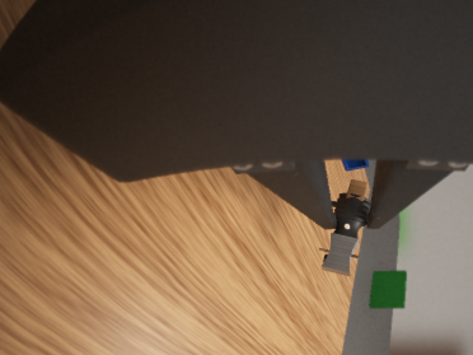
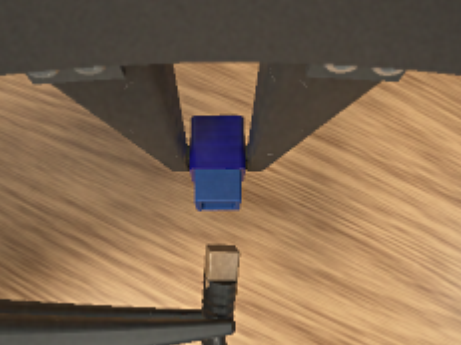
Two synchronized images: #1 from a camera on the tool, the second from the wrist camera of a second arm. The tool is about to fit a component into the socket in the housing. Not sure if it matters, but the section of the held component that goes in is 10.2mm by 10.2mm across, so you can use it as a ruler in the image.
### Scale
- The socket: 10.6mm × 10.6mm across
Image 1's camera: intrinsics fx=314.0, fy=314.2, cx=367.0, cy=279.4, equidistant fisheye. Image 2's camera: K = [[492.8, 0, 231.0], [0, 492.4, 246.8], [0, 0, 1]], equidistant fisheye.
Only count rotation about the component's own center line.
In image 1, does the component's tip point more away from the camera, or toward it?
away
